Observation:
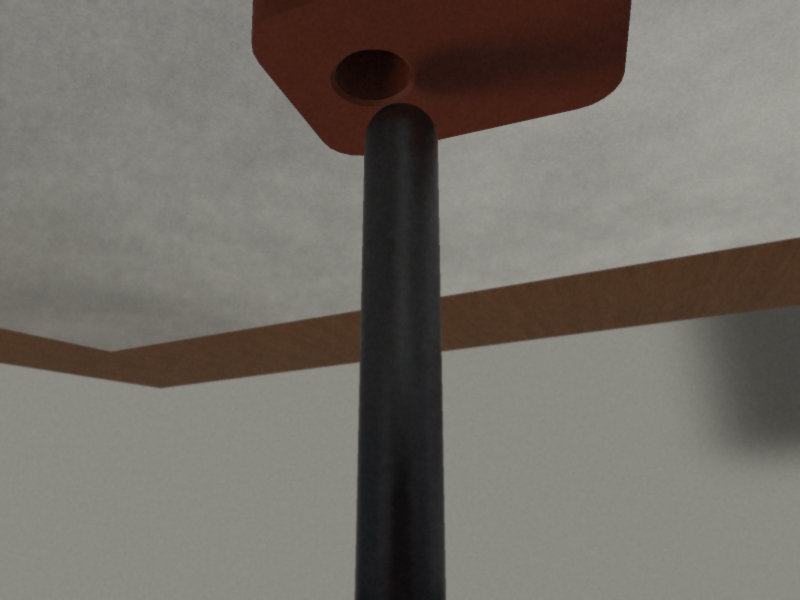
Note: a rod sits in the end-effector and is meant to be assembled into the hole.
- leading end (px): [401, 109]
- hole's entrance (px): [373, 80]
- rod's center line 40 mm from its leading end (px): [400, 488]
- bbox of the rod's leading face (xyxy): [384, 99, 417, 119]
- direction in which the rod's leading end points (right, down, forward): [0.00, -0.96, 0.27]
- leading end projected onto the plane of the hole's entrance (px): [399, 79]
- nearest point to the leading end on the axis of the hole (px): [374, 110]
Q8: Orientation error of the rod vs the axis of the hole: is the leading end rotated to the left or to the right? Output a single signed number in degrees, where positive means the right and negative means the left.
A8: 3
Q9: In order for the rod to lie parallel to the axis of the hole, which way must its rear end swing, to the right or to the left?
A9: right
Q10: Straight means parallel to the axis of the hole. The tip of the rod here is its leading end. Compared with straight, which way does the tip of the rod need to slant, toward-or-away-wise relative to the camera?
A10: Away from the camera
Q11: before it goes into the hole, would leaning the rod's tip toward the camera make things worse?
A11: yes
